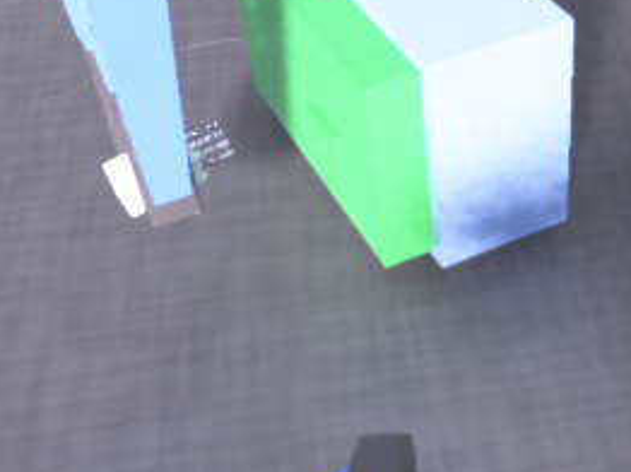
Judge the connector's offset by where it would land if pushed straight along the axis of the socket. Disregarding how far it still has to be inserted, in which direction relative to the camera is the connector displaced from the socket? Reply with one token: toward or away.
toward
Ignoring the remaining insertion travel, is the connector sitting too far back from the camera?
No.
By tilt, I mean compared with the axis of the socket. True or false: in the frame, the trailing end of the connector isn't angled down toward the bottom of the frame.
False
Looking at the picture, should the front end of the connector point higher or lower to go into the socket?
lower
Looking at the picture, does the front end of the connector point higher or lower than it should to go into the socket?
higher
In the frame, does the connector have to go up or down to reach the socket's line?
It has to go down in the frame.
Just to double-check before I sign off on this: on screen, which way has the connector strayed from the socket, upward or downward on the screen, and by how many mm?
Upward, 6.9 mm
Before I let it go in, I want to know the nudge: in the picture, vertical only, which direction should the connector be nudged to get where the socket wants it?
Down
